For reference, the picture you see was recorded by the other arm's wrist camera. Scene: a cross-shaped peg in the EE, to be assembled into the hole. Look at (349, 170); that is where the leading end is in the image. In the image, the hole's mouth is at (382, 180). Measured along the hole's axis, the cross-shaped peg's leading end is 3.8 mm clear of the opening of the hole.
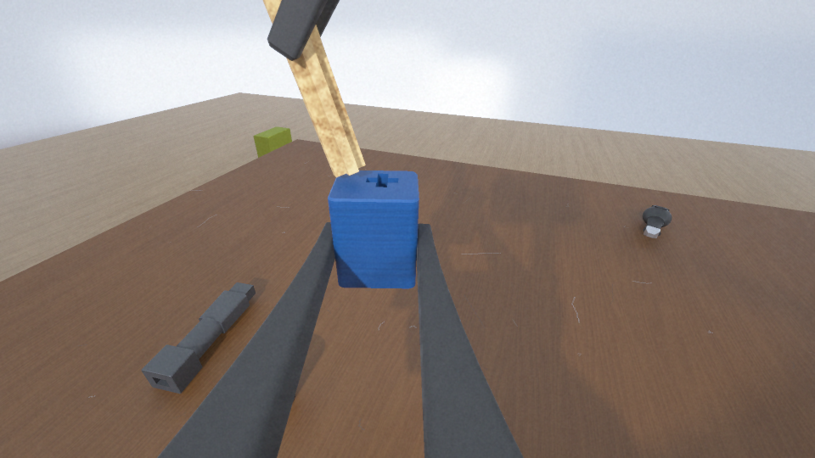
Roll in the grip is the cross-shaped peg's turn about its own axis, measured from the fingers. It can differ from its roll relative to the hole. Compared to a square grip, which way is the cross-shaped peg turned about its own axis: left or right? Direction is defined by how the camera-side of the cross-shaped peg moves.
right

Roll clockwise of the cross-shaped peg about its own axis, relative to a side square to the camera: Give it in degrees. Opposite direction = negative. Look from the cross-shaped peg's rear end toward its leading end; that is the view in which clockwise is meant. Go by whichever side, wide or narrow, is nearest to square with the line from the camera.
-11

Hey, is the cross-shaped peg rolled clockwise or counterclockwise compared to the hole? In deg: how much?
counterclockwise, 26°

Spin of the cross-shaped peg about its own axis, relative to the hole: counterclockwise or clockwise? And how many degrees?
counterclockwise, 26°

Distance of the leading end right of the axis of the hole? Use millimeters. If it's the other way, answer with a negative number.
-12.5

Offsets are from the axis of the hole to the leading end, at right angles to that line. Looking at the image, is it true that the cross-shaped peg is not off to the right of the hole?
Yes

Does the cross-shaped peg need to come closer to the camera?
Yes.

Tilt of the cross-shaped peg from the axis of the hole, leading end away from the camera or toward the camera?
toward

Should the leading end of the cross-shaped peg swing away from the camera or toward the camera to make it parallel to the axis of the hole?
away
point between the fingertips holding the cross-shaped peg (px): (290, 50)
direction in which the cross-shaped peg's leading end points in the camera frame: [0.27, 0.84, 0.47]
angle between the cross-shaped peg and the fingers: 51°
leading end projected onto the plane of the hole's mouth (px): (350, 179)
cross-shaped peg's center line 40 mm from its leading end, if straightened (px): (340, 54)
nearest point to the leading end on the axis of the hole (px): (382, 171)
